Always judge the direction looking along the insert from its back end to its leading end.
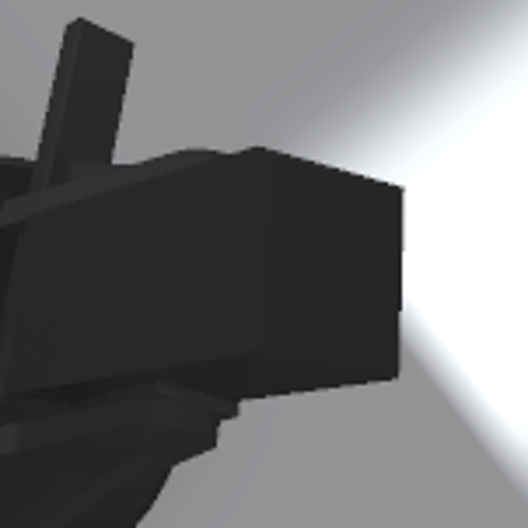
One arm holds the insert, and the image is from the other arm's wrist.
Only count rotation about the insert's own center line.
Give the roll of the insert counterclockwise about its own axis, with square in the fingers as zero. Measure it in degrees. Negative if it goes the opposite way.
-8.7
